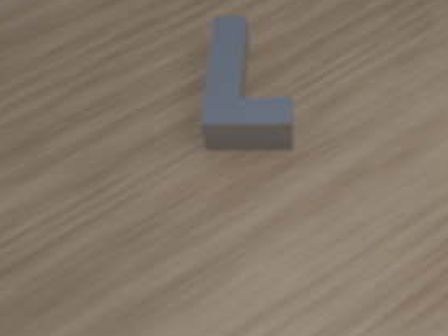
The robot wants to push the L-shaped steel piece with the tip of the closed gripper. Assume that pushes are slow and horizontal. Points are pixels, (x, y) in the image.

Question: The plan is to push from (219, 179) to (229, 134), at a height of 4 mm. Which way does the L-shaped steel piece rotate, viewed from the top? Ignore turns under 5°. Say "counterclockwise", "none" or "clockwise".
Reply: none
